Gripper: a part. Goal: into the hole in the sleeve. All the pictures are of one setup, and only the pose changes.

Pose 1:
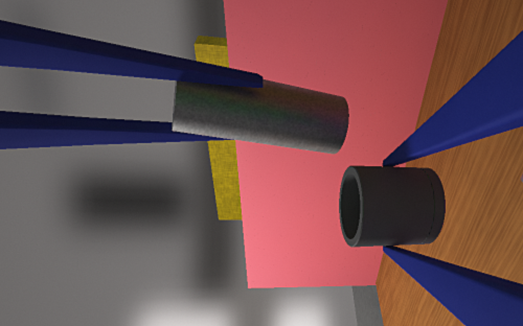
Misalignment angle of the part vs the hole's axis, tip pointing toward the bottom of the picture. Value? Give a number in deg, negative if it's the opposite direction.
5
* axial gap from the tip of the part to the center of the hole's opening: 2.2 mm

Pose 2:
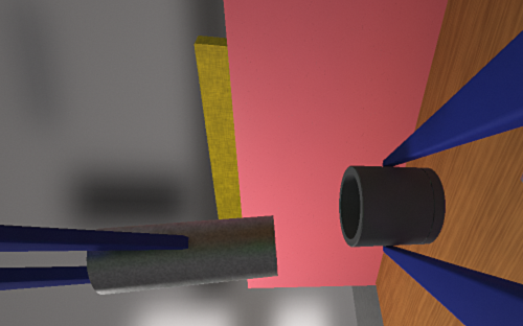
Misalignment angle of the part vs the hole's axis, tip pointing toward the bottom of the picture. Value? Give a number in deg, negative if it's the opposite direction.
-3
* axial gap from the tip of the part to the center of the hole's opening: 27.4 mm

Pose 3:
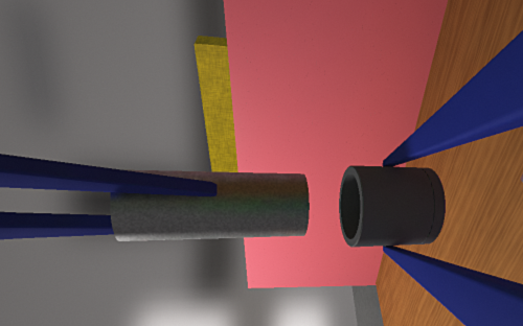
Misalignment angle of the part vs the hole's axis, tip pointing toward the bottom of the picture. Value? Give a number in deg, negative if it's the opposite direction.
0
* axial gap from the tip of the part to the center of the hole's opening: 18.1 mm

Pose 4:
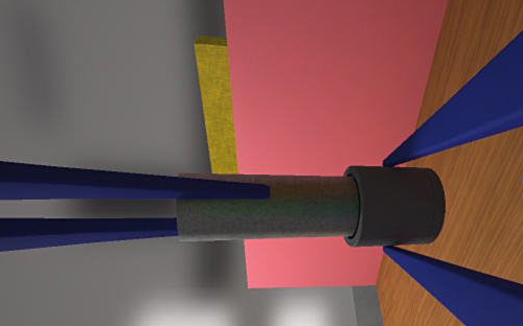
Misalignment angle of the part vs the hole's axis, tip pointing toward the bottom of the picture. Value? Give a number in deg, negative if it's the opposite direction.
0
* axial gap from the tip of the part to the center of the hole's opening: 0.2 mm

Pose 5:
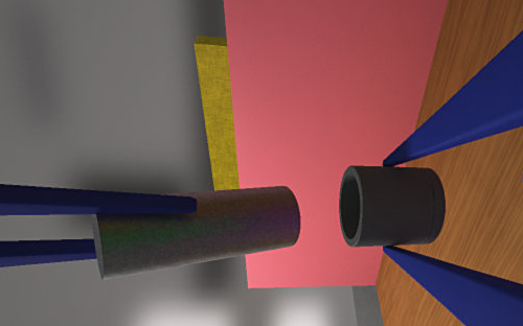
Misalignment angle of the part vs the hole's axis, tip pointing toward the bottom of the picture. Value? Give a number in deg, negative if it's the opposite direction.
-6
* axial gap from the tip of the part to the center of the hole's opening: 24.0 mm

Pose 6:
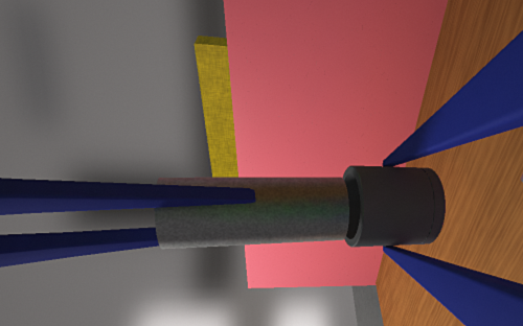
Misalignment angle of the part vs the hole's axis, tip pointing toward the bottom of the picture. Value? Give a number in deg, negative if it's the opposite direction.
-1
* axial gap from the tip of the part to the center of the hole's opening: 5.3 mm

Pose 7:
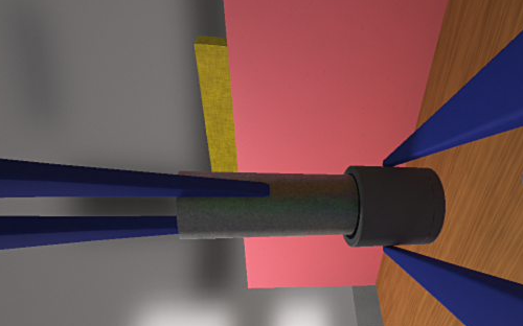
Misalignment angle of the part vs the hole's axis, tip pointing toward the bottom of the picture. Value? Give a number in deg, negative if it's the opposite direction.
0
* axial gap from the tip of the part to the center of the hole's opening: 0.2 mm
